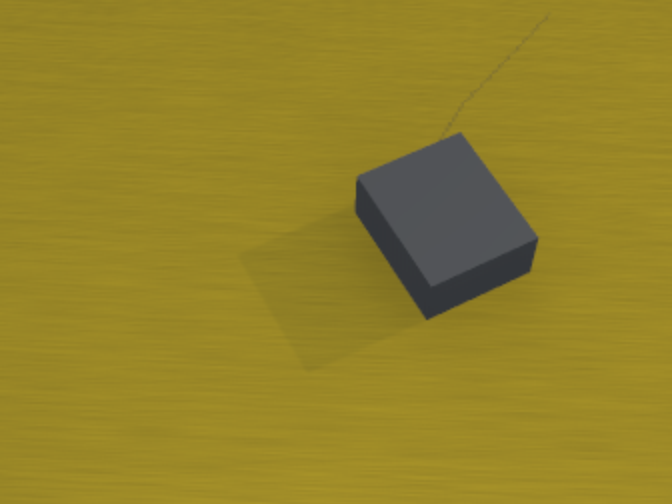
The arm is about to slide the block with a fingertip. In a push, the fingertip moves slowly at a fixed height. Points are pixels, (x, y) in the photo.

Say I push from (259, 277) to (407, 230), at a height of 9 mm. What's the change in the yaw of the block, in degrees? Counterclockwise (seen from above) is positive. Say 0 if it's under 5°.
0
